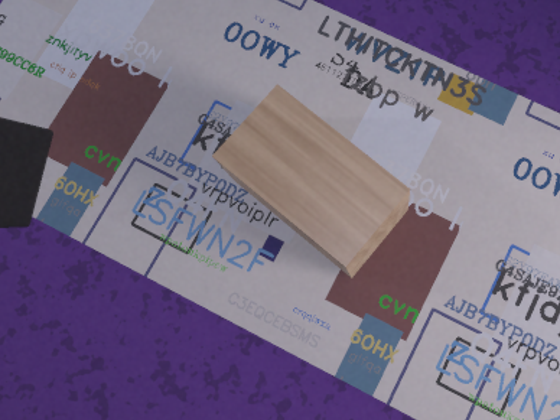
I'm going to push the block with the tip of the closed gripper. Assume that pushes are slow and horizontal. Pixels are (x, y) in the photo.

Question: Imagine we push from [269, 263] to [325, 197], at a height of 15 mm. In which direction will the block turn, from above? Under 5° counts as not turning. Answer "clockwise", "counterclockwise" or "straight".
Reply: counterclockwise
